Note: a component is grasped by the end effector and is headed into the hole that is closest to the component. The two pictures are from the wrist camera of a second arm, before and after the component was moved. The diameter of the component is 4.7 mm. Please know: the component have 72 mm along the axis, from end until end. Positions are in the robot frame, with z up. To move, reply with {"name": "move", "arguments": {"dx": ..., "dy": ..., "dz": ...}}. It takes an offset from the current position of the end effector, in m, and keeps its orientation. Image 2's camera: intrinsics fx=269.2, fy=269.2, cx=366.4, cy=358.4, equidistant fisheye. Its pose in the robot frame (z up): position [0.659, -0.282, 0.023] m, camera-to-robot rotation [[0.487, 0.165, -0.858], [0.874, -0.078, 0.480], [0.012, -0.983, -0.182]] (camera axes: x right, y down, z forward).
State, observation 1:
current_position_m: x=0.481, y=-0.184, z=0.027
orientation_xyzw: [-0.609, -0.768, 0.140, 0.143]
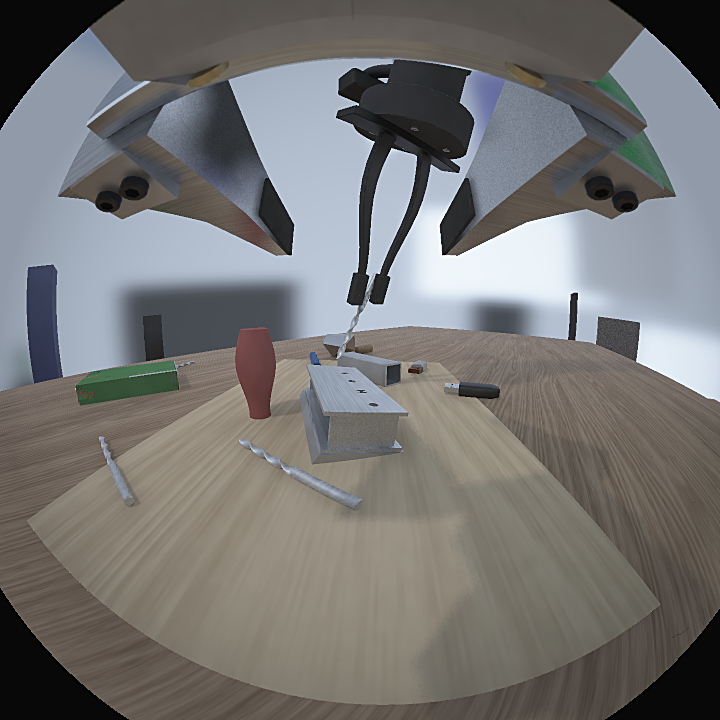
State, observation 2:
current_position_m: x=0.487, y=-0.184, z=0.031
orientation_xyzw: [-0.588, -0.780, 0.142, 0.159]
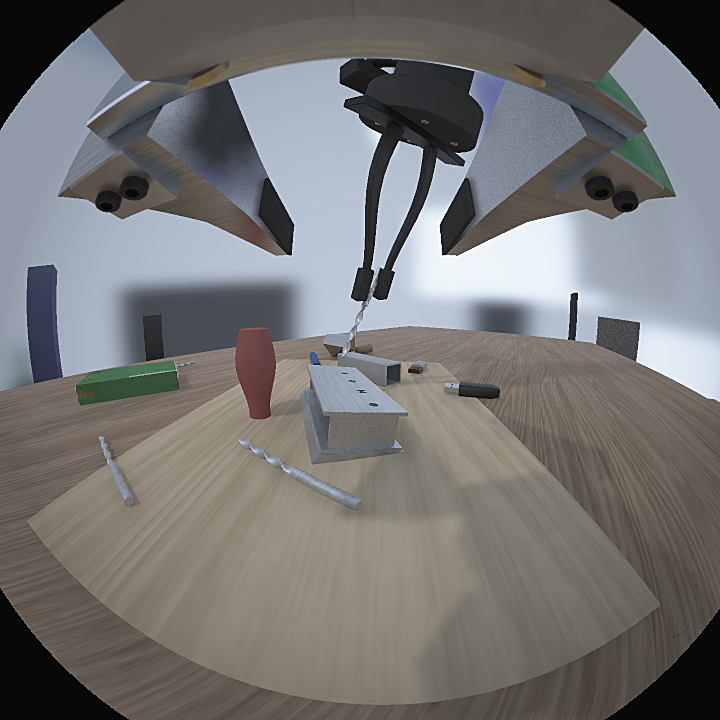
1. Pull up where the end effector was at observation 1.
x=0.481, y=-0.184, z=0.027

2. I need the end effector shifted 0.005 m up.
{"name": "move", "arguments": {"dx": 0.000, "dy": 0.000, "dz": 0.005}}
